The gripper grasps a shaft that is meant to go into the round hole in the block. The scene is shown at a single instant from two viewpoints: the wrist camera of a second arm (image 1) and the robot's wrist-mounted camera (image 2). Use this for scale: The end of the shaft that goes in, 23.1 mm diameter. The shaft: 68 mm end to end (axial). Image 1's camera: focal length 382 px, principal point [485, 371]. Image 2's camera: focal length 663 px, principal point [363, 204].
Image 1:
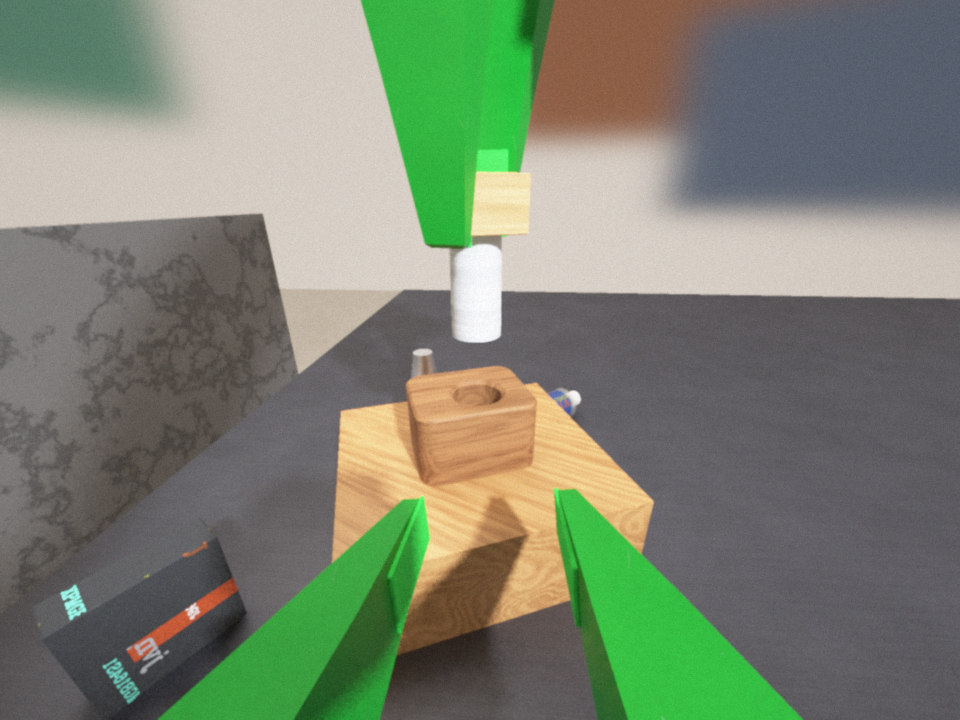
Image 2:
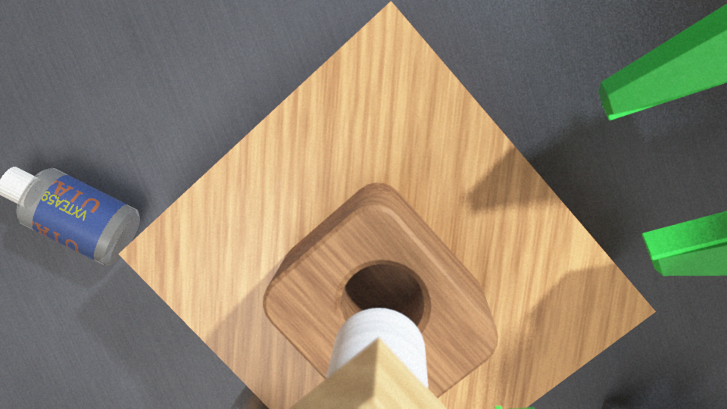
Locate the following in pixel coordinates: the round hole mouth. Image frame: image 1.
[477, 391]

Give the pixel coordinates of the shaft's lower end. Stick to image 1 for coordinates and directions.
[476, 333]

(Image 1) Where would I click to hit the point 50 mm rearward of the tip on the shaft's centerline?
[475, 222]

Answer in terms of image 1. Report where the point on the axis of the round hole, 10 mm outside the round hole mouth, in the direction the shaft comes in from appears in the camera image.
[477, 374]

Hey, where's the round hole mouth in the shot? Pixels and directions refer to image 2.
[382, 306]

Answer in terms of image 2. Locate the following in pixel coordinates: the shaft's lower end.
[379, 351]

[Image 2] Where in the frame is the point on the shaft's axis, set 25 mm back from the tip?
[375, 401]

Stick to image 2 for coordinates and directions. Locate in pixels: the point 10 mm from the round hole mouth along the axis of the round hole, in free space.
[381, 319]

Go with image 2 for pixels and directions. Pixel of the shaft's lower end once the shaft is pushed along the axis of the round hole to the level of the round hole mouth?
[382, 306]

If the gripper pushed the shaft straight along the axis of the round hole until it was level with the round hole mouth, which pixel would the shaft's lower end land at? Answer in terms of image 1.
[477, 391]
